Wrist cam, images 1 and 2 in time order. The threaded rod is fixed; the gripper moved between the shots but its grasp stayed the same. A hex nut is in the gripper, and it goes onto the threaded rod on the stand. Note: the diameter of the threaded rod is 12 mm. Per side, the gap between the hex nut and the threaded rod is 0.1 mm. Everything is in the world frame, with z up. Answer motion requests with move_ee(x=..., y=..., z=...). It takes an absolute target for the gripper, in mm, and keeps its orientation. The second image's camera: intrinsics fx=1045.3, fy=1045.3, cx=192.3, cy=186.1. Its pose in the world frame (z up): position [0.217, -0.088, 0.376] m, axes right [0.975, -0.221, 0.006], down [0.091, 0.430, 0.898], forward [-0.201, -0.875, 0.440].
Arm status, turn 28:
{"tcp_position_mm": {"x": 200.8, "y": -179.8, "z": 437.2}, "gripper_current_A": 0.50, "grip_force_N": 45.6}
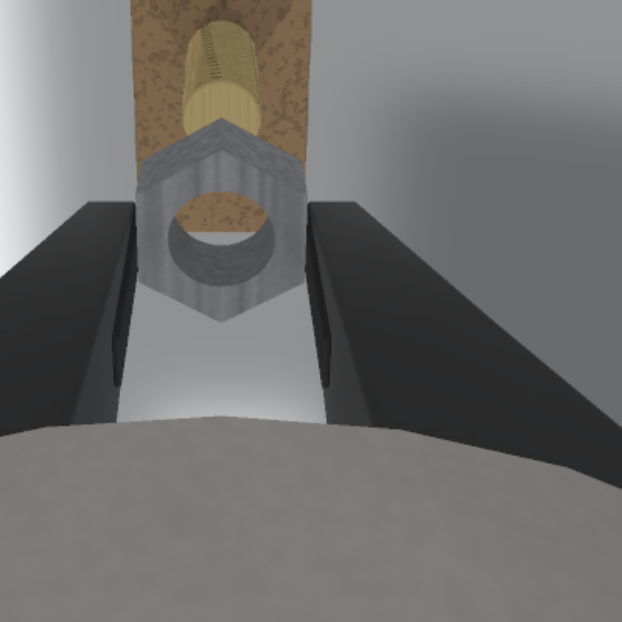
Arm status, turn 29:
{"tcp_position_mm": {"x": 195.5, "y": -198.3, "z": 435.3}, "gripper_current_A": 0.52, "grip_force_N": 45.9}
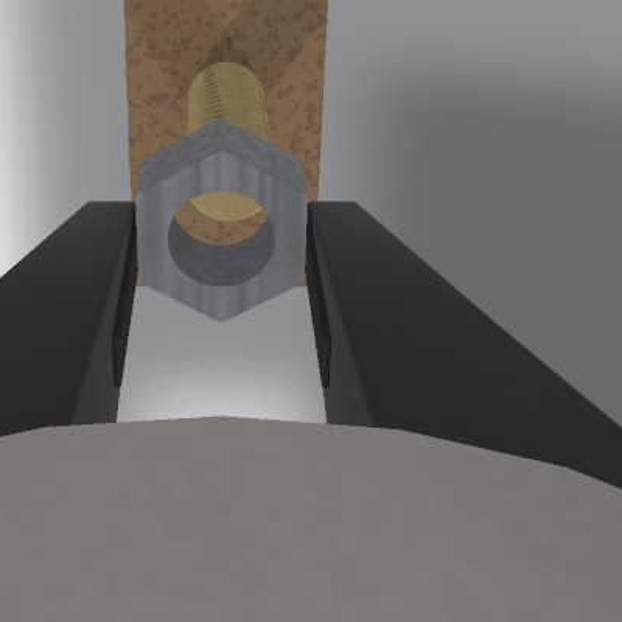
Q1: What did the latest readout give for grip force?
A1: 45.9 N
